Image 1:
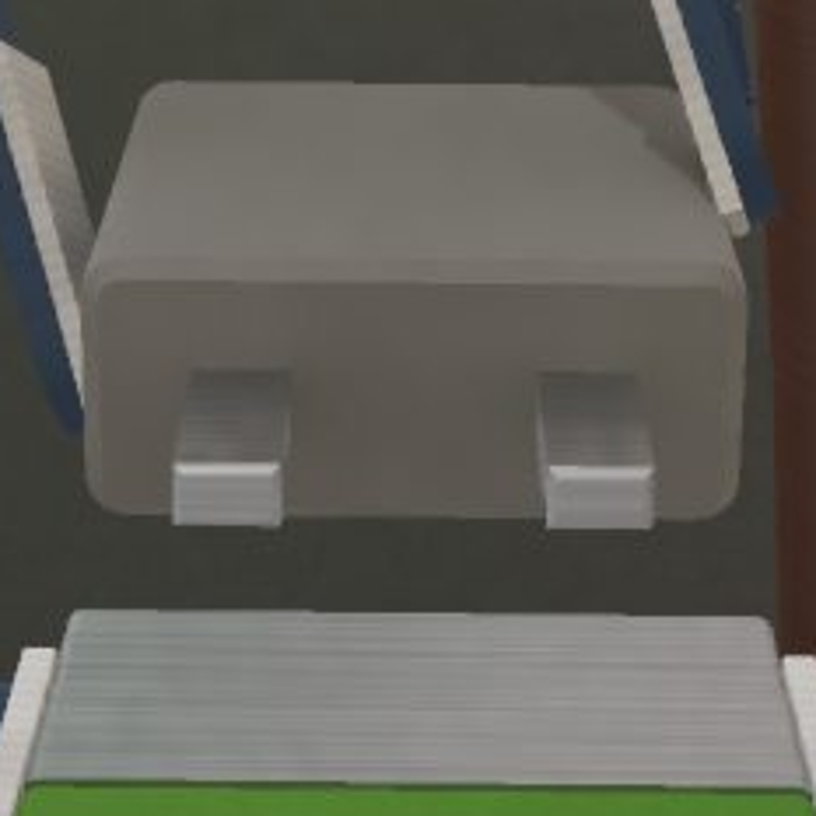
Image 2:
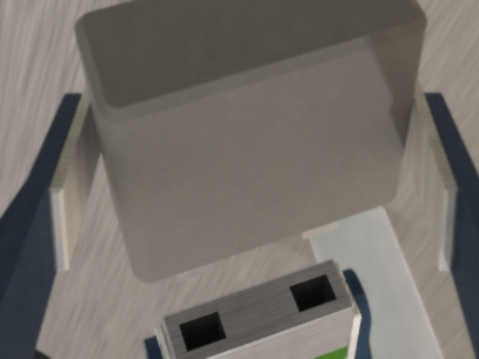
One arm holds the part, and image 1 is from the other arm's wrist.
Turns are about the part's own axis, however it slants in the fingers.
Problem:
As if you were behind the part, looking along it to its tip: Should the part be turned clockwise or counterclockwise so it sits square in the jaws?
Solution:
Clockwise
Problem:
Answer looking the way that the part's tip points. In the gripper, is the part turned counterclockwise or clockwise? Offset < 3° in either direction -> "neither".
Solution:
Counterclockwise
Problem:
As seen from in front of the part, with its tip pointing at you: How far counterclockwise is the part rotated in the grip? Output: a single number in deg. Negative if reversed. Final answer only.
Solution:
-19.6
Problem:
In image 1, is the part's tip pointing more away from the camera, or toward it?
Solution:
Toward
